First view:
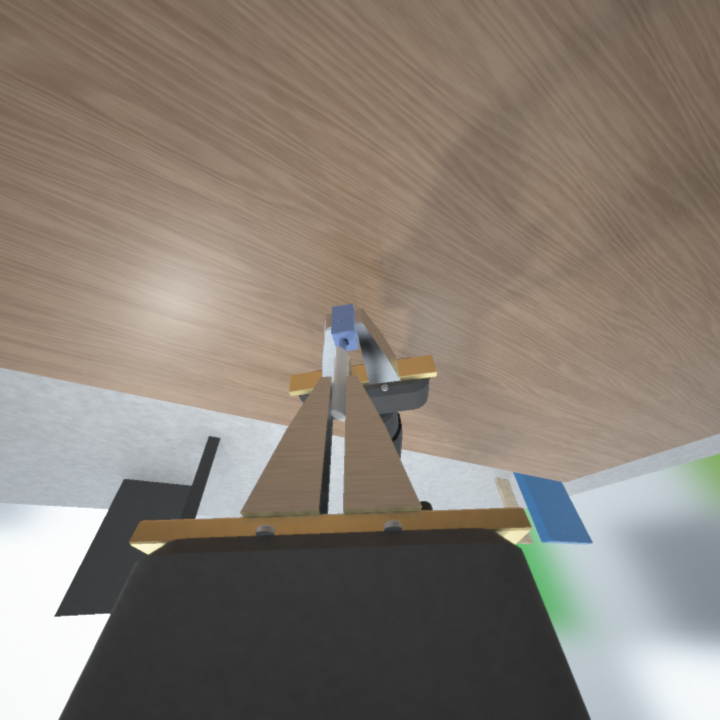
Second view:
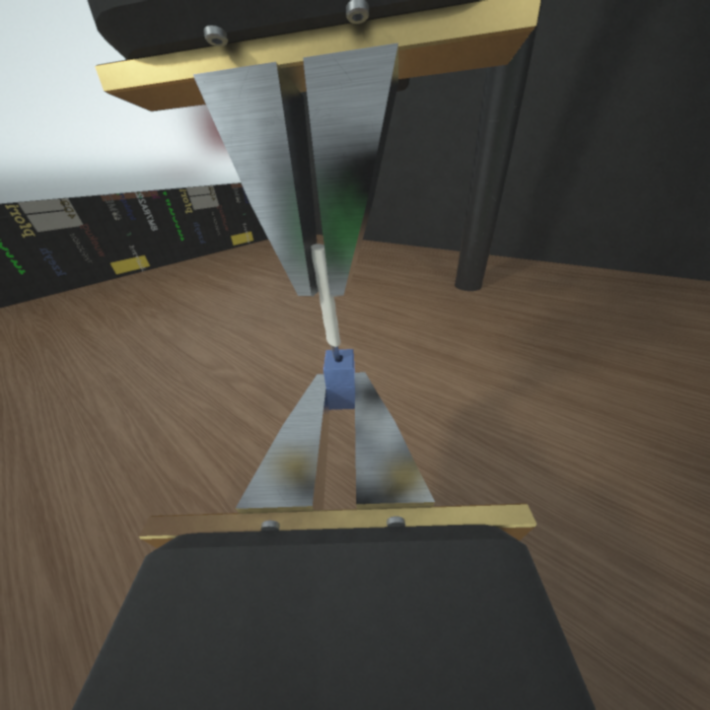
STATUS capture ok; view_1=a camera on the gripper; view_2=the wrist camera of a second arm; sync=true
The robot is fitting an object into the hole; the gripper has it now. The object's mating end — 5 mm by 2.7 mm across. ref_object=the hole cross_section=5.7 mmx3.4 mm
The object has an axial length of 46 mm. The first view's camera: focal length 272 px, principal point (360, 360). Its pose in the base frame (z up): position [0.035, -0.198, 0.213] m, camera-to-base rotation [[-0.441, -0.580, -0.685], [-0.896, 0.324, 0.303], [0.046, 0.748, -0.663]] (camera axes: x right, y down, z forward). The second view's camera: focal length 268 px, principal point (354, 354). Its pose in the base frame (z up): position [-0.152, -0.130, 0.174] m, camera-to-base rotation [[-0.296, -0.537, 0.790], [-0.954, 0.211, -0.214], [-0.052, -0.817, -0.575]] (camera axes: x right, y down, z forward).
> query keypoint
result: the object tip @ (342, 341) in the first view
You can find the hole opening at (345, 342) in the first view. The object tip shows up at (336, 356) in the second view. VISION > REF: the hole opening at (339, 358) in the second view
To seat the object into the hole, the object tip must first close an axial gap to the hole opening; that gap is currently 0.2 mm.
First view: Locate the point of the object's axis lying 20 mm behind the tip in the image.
(341, 369)
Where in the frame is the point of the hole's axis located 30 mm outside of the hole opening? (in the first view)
(346, 385)
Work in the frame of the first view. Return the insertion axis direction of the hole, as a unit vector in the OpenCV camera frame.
[-0.04, -0.74, 0.67]
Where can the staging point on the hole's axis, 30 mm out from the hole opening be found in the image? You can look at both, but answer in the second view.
(332, 293)
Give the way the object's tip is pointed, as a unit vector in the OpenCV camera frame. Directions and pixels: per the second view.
[0.09, 0.82, 0.57]
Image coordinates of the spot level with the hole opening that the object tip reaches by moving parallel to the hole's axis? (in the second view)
(336, 357)
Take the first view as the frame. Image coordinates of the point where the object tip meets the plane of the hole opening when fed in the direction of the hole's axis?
(342, 341)
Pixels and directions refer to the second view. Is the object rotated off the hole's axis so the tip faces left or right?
right
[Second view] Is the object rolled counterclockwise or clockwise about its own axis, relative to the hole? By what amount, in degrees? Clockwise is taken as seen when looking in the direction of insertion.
Hard to tell from this view: probably between 6 deg clockwise and 29 deg counterclockwise. I'd look again from closer, or from another side.
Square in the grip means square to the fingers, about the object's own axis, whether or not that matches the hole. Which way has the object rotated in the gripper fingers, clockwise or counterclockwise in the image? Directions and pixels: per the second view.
Counterclockwise
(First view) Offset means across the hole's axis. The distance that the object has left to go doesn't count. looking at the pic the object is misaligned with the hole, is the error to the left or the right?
to the left
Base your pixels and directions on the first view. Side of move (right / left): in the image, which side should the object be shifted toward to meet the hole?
Right
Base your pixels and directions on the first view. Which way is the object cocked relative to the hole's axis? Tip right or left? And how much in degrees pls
right, 2 deg
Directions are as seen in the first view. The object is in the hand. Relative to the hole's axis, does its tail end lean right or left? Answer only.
left
